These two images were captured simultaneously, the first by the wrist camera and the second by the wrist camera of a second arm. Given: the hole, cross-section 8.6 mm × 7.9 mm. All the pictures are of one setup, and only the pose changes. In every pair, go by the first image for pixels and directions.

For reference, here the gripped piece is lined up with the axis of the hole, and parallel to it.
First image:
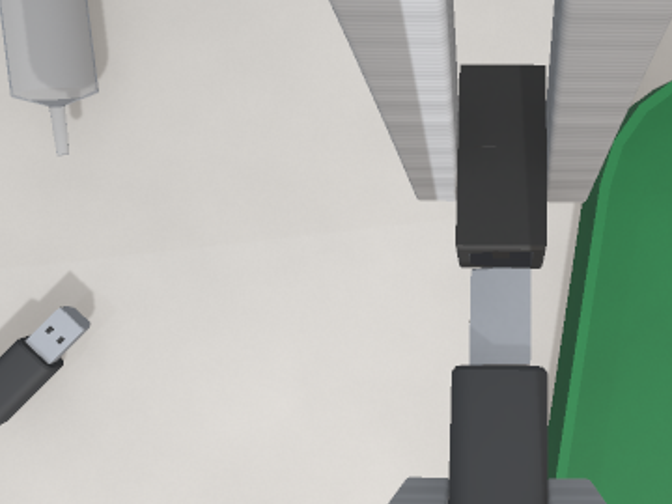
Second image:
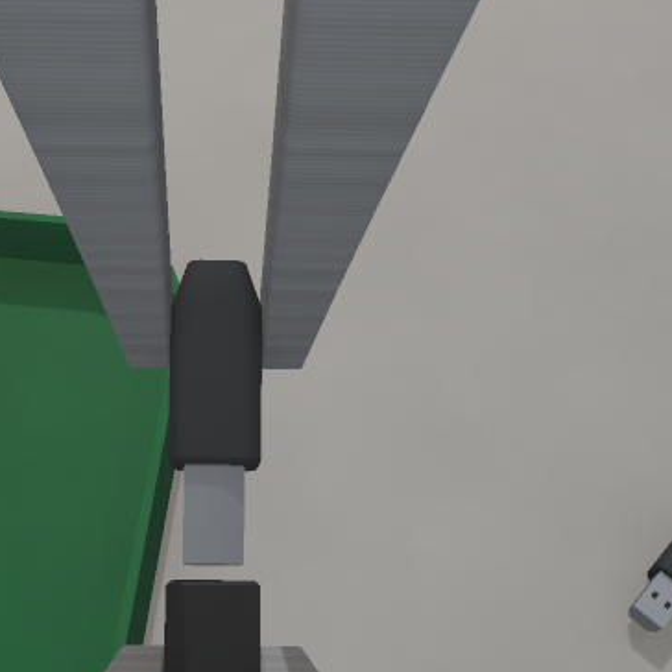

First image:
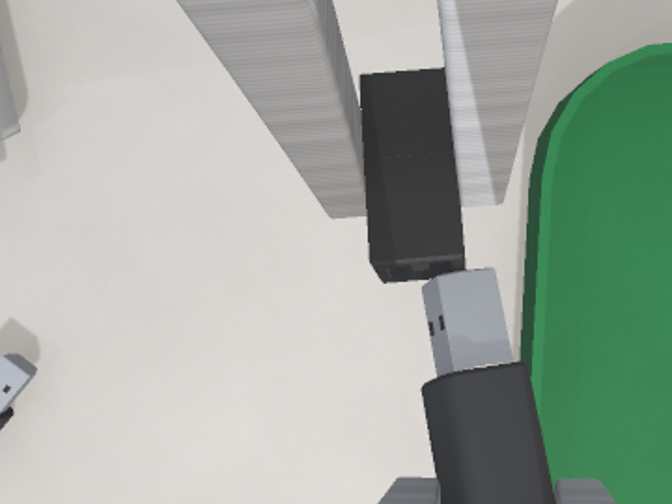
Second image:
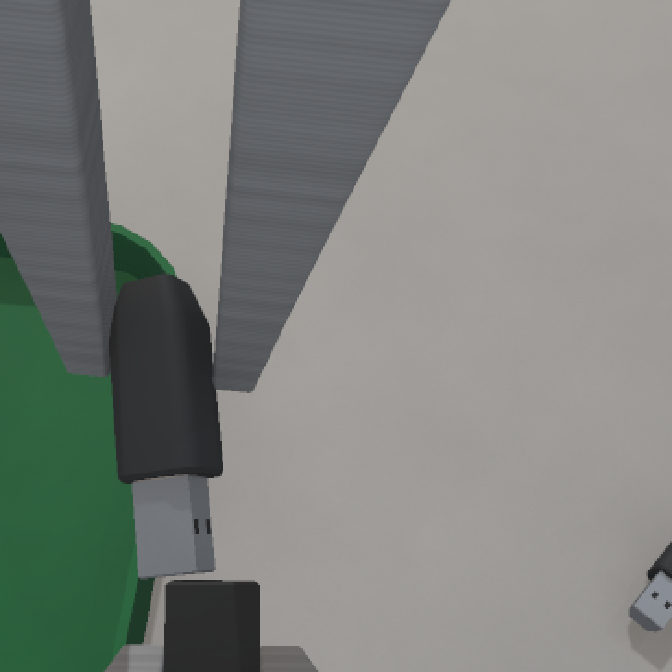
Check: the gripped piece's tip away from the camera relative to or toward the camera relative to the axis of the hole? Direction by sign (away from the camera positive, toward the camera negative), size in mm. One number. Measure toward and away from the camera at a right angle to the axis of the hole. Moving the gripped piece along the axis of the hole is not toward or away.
2.4

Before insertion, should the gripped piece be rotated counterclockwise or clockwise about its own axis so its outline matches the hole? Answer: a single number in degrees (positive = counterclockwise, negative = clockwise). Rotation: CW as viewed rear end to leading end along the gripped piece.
24

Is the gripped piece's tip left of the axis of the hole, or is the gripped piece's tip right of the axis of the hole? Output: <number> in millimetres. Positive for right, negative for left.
4.3
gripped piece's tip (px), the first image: (455, 277)
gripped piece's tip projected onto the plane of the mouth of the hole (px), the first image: (455, 272)
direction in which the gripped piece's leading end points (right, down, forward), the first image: [-0.19, -0.95, 0.24]

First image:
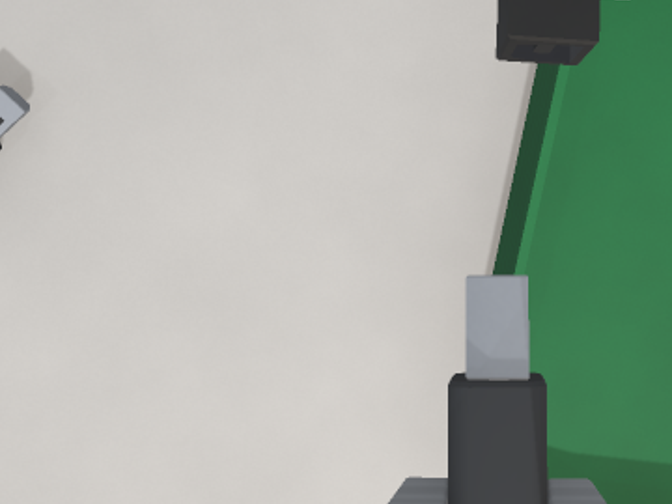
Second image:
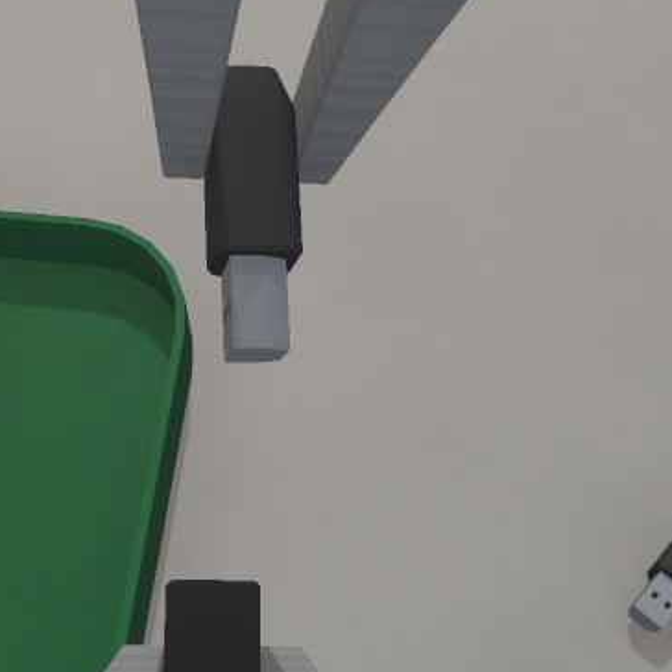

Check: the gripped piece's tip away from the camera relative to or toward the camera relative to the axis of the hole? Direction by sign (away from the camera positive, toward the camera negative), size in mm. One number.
-2.6

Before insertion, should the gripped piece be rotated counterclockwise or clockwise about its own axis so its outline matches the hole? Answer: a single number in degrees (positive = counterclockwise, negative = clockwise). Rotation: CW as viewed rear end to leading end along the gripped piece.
-7

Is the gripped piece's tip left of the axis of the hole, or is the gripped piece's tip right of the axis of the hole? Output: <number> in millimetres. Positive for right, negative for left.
-4.9
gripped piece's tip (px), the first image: (496, 275)
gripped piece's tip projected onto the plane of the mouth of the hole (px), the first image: (505, 46)
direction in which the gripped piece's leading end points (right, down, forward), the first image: [0.00, -1.00, 0.06]
